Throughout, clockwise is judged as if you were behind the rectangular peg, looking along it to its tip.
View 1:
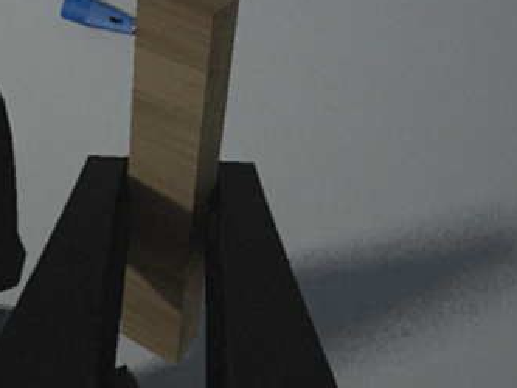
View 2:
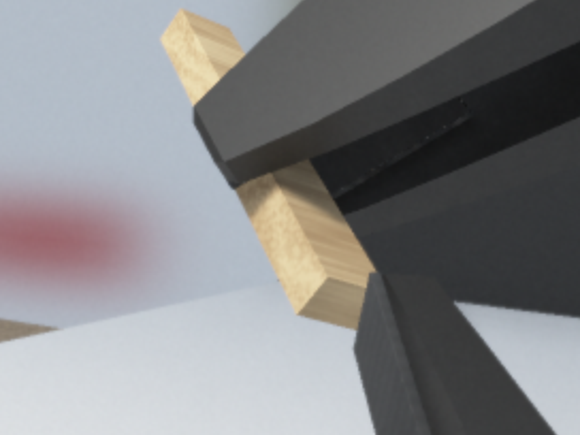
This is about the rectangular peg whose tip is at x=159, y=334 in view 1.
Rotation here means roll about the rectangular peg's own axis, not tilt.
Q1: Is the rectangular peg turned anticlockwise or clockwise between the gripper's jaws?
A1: clockwise

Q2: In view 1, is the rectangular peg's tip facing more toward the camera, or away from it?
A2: away
